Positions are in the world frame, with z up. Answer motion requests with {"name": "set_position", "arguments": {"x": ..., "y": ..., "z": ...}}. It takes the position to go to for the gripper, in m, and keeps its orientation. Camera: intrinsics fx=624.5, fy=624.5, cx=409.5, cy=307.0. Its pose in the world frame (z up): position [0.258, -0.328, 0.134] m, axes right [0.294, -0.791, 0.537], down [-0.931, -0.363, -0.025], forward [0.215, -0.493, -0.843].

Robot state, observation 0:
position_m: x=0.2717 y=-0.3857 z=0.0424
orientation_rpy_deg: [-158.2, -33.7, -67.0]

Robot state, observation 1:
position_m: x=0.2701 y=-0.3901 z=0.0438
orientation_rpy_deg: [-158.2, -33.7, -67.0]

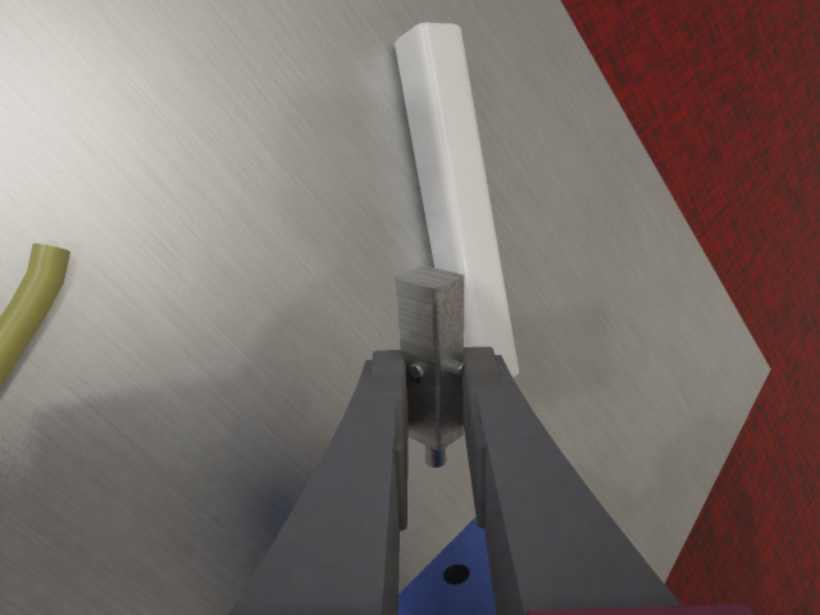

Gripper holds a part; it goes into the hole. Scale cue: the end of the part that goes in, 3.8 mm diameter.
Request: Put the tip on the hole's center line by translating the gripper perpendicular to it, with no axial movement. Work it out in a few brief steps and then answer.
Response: Now at x=0.2701 y=-0.3901 z=0.0438
Move by x=-0.0085 y=0.0054 z=0.0139
x: 0.2701 - 0.0085 = 0.2616
y: -0.3901 + 0.0054 = -0.3847
z: 0.0438 + 0.0139 = 0.0577
=> {"name": "set_position", "arguments": {"x": 0.2616, "y": -0.3847, "z": 0.0577}}

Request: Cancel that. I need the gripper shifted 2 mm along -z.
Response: {"name": "set_position", "arguments": {"x": 0.2701, "y": -0.3901, "z": 0.0418}}

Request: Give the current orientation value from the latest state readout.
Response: [-158.2, -33.7, -67.0]

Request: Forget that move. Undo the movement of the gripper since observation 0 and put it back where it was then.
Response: {"name": "set_position", "arguments": {"x": 0.2717, "y": -0.3857, "z": 0.0424}}
